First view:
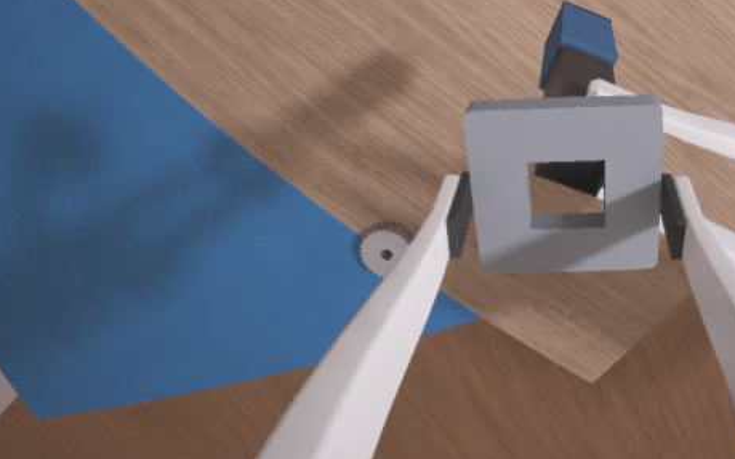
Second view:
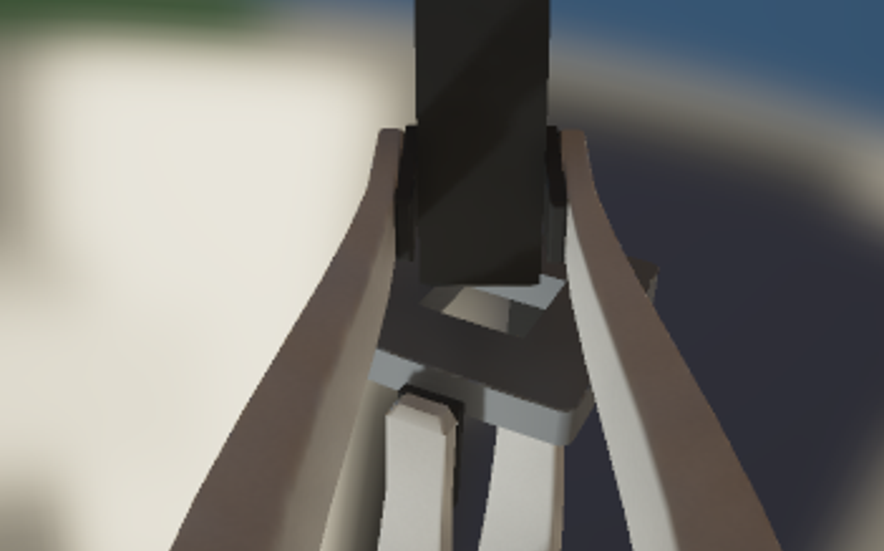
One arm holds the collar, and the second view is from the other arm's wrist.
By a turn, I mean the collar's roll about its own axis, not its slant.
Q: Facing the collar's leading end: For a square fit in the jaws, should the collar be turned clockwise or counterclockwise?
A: Counterclockwise
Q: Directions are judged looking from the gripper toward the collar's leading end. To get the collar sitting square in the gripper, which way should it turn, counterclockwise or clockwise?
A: Clockwise
